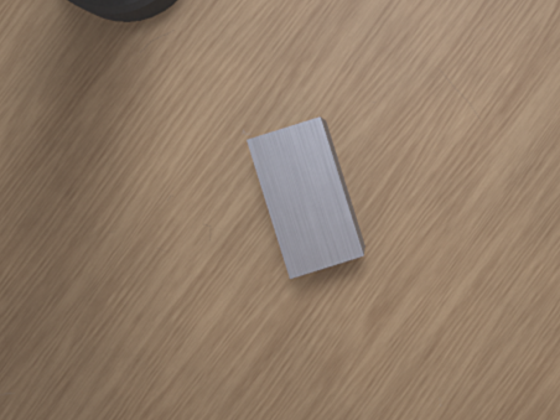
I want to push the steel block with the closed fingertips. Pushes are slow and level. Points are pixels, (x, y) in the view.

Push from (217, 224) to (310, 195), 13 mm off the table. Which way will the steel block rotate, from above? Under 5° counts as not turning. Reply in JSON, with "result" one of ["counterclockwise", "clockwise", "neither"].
{"result": "neither"}
